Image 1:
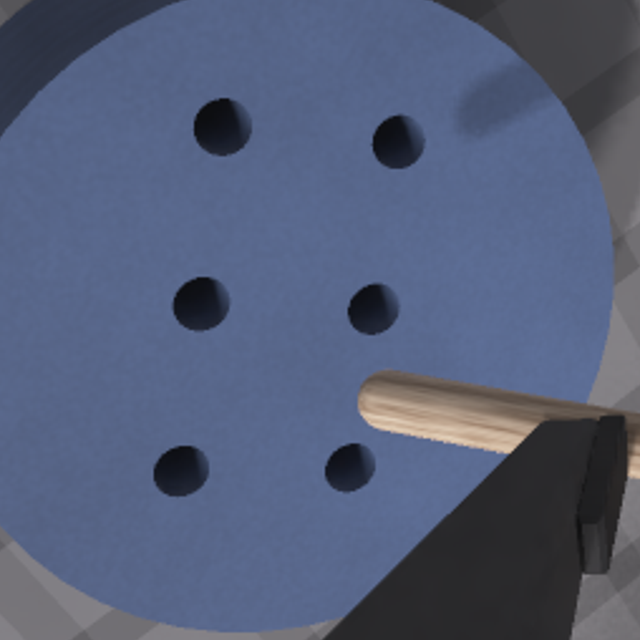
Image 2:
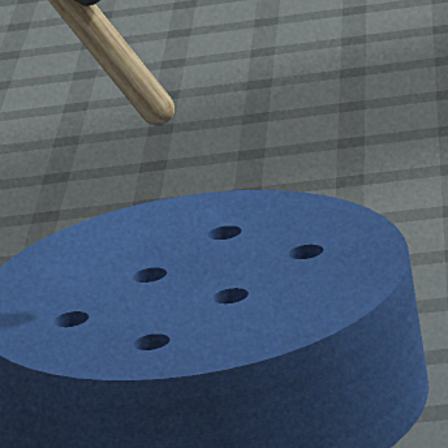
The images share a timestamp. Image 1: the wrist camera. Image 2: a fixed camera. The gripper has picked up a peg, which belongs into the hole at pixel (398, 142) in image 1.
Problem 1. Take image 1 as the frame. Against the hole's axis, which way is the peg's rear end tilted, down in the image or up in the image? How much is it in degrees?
up, 1°
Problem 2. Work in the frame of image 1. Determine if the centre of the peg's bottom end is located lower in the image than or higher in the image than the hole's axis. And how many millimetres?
lower, 12.8 mm
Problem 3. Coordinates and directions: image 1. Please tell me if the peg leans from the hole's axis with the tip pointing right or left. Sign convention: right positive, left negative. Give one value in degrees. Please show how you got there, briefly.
Tip at [363, 395]
20 mm back along its center line: [561, 431]
If it were straight, that would be at [452, 484]
The difference has a component of 131.8 px right
At about 11.59 px/mm, that's 131.8 / 11.59 = 11.4 mm
Its rear end leans asin(11.4 / 20) = 35° that way, so its tip points left
Final answer: -35
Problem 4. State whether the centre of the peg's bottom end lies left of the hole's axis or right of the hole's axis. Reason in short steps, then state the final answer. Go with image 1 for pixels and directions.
Tip at [363, 395], hole at [398, 142]
Gap along the axis ≈ 29.2 mm
Pushed straight in, it lands at [259, 291]
Its miss has a component of 155.8 px left
Scale that way ≈ 9.78 px/mm
Offset = 155.8 / 9.78 = 15.9 mm
Final answer: left
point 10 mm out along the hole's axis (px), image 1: [437, 168]
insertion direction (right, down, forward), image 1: [-0.54, -0.35, 0.76]
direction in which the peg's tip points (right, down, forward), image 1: [-0.92, -0.15, 0.36]
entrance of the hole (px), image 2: [71, 319]
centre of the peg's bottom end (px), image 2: [167, 122]
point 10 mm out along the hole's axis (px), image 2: [60, 261]
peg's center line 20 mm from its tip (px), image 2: [86, 21]
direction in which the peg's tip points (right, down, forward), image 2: [0.62, 0.78, -0.09]
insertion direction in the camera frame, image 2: [0.19, 0.94, 0.29]
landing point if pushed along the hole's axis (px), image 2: [198, 293]
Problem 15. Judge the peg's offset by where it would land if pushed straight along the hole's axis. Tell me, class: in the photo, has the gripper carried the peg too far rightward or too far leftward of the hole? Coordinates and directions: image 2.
It has carried it too far rightward.
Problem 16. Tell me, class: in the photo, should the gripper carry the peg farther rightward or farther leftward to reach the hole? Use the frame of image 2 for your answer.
It should carry it farther leftward.
